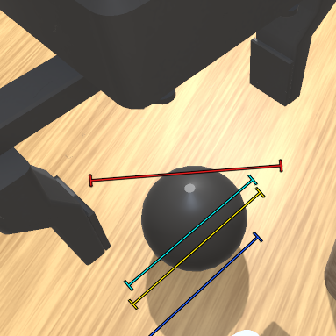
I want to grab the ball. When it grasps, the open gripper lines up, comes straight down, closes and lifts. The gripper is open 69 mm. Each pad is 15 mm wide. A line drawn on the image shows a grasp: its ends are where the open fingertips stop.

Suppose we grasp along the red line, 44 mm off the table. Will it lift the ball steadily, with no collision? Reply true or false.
false
